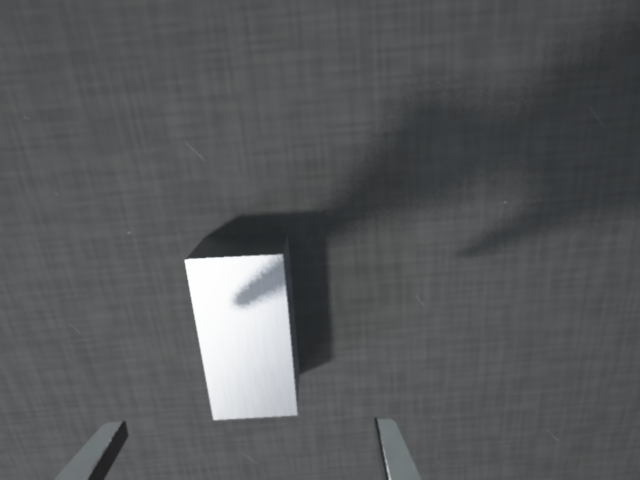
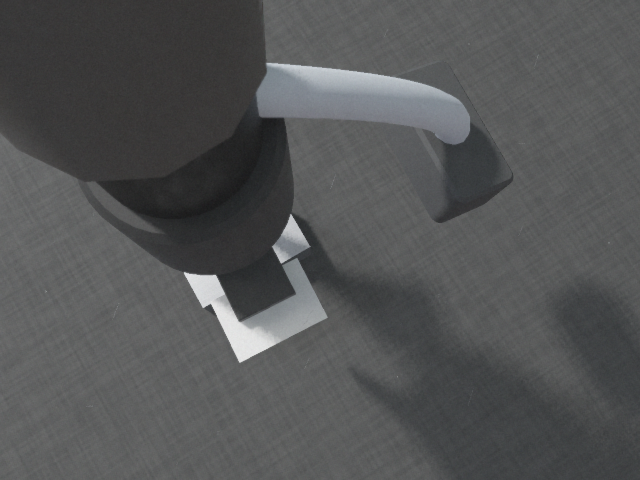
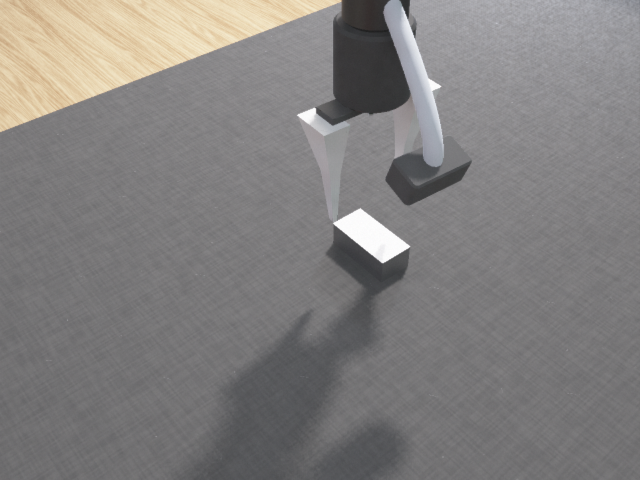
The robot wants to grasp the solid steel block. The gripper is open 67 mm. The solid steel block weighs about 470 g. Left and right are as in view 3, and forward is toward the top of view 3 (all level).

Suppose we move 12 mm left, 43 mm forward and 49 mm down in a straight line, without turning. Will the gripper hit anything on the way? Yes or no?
No
